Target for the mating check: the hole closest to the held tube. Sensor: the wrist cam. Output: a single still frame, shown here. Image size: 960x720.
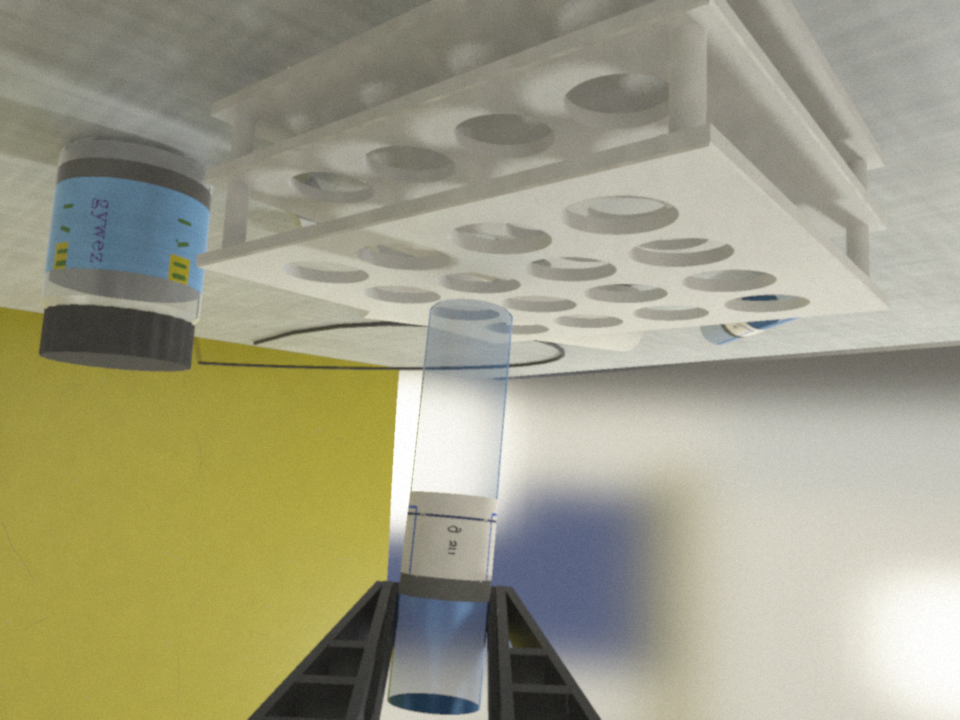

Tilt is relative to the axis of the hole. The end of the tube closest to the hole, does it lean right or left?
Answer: It leans right.
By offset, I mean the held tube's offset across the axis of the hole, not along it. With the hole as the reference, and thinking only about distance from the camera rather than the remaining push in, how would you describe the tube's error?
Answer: Closer to the camera than the target
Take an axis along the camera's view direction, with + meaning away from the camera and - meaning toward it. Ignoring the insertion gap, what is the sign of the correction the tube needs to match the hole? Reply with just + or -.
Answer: +
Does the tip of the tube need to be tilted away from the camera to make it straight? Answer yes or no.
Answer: no
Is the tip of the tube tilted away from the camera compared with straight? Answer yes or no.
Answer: yes
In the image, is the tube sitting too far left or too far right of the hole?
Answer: Left
